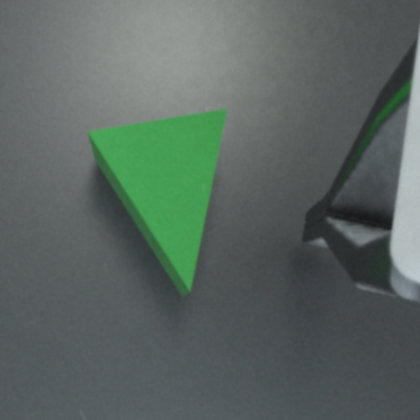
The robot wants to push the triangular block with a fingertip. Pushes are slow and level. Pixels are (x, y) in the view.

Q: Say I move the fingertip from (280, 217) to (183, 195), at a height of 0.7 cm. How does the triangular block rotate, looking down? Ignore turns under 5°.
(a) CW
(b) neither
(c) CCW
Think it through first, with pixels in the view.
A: In the view, it goes mostly left.
The center of mass is at (165, 186). Projected to the push's height, it's at (164, 192).
The push's line passes through the center of mass.
Pushing left, through the center of mass, slides it with almost no turn.
Answer: b
